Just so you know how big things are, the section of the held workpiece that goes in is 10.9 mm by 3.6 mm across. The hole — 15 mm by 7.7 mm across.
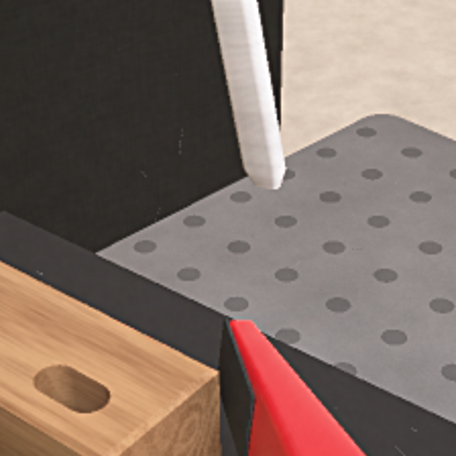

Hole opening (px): (71, 388)
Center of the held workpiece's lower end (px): (267, 186)
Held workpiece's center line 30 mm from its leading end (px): (241, 41)
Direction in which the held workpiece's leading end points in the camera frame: [0.22, 0.84, 0.50]
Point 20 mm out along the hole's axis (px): (57, 291)
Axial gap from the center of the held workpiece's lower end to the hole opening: 1 mm
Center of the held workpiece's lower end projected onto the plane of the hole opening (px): (267, 190)
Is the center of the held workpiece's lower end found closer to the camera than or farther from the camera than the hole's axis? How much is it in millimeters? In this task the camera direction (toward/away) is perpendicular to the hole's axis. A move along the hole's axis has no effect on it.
Farther, 60 mm
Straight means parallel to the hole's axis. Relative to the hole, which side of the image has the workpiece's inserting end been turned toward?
Right
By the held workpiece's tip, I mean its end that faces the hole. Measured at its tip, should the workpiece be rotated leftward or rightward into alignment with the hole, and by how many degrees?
Leftward, 10°
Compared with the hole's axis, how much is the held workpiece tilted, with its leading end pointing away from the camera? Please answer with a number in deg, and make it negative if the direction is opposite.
-11
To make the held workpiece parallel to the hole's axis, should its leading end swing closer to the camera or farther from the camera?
Farther
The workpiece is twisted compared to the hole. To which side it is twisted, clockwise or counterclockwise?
Clockwise
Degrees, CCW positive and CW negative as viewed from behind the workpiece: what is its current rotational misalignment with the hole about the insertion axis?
-7°
